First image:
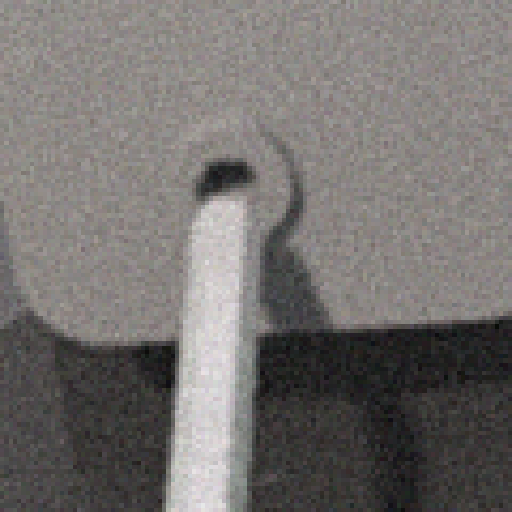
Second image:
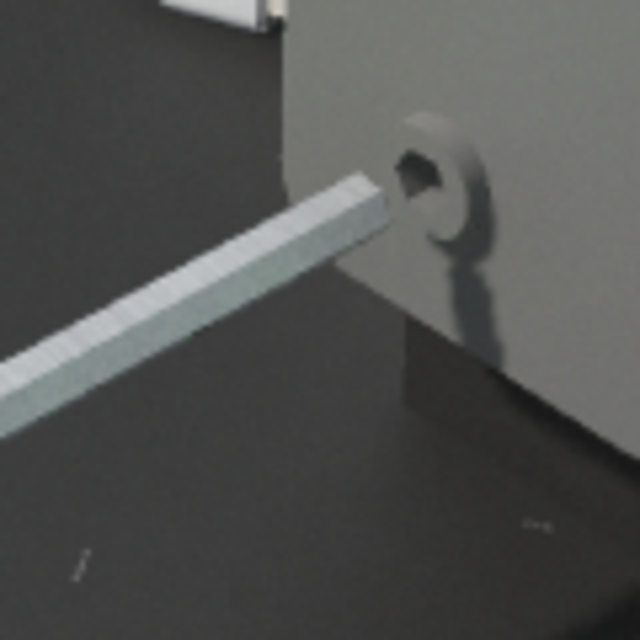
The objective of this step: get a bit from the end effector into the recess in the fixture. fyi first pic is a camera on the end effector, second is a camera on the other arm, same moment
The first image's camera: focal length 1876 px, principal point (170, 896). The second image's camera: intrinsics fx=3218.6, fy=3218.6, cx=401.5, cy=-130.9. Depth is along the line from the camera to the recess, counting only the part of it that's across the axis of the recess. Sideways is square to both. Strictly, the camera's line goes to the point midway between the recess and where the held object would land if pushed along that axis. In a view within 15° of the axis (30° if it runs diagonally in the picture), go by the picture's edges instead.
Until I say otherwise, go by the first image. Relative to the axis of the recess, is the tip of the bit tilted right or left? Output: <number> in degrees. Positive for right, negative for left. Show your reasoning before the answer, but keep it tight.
Tip at (227, 222)
20 mm back along its center line: (214, 406)
If it were straight, that would be at (228, 395)
The difference has a component of 14.6 px left
At about 14.6 px/mm, that's 14.6 / 14.6 = 1.0 mm
Its rear end leans asin(1.0 / 20) = 3° that way, so its tip points right
So: 3
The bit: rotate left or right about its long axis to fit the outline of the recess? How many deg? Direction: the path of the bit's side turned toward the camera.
left, 5°
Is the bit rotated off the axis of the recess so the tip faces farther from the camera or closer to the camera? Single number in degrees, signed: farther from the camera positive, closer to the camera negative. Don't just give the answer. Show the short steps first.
Tip at (227, 222)
20 mm back along its center line: (214, 406)
If it were straight, that would be at (228, 395)
The difference has a component of 11.4 px farther from the camera
At about 11.75 px/mm, that's 11.4 / 11.75 = 1.0 mm
Its rear end leans asin(1.0 / 20) = 3° that way, so its tip points closer to the camera
So: -3
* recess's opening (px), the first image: (228, 189)
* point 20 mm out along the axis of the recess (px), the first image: (229, 354)
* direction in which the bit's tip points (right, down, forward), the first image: [0.06, -0.83, 0.55]
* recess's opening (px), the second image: (421, 182)
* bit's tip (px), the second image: (371, 202)
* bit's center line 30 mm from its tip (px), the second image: (49, 377)
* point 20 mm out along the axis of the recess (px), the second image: (227, 290)
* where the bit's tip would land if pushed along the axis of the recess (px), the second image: (421, 174)
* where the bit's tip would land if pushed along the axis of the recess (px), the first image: (227, 180)
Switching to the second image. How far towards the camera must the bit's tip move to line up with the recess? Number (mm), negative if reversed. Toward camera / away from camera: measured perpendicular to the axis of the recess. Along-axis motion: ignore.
-0.5
